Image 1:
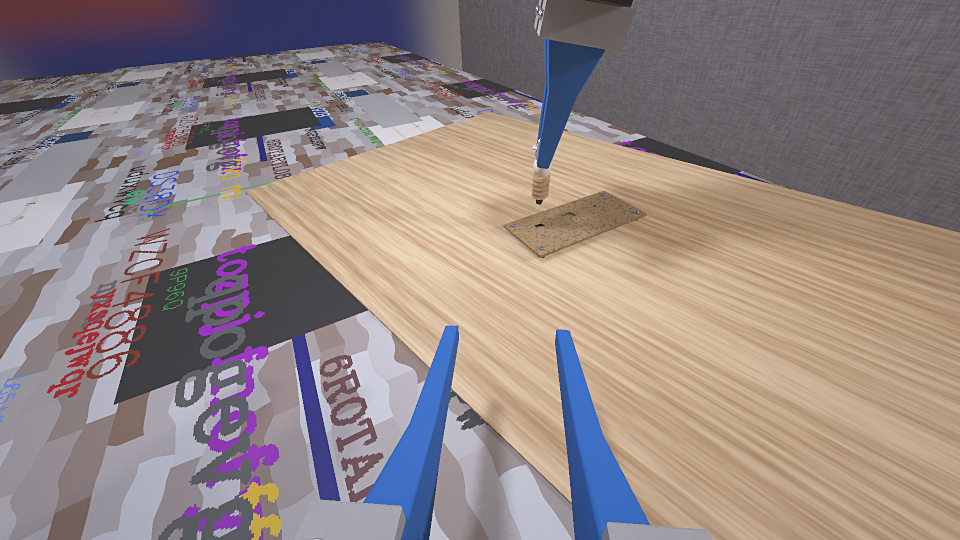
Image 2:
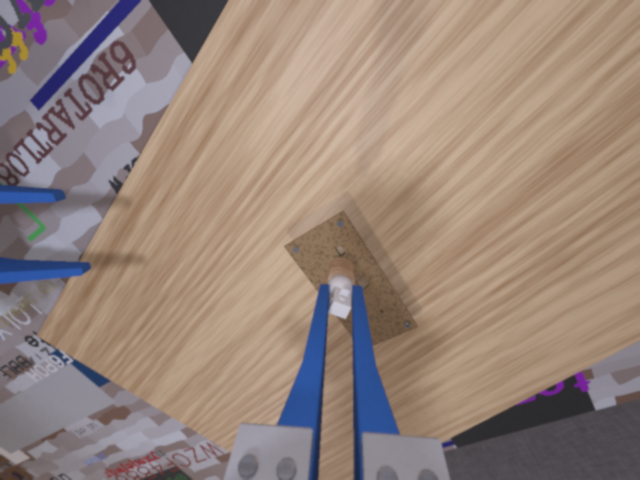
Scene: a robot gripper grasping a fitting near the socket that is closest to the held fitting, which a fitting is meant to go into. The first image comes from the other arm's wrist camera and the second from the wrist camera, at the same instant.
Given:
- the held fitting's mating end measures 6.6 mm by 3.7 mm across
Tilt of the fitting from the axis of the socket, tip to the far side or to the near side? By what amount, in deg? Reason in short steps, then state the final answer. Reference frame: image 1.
If it were straight, the fitting would be seen about 61° from end-on
It's seen about 61° from end-on
Its back end leans 61 - 61 = 0°
Answer: 0°
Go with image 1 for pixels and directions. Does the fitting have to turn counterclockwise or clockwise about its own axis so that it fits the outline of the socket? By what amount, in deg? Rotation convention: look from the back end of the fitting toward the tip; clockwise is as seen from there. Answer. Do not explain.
clockwise, 37°
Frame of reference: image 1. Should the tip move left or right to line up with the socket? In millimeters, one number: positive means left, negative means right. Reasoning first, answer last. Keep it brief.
Tip at (539, 202), socket at (539, 225)
Gap along the axis ≈ 17.9 mm
Pushed straight in, it lands at (537, 224)
Its miss has a component of 1.7 px left
Scale that way ≈ 1.42 px/mm
Offset = 1.7 / 1.42 = 1.2 mm
Answer: -1.2
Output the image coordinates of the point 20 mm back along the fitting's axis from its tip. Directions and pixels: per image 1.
(541, 174)
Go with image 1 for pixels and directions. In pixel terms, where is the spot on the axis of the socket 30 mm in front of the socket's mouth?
(542, 186)
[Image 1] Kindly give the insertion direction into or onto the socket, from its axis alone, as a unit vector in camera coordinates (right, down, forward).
[0.04, 0.77, 0.63]
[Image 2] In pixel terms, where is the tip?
(342, 262)
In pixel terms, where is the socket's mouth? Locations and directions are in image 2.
(340, 250)
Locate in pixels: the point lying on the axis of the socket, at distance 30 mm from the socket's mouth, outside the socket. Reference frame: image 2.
(339, 275)
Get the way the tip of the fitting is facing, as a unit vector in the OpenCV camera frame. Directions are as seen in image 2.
[0.10, -0.39, 0.91]
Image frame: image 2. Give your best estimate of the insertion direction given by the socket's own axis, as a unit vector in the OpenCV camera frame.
[0.09, -0.39, 0.92]
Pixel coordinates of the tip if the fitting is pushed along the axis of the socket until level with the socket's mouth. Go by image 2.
(342, 249)
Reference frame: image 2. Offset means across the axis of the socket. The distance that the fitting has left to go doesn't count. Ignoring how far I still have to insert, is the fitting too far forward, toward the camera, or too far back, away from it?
It's too far forward.
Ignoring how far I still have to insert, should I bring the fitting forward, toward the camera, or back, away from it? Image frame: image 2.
I should bring it back.
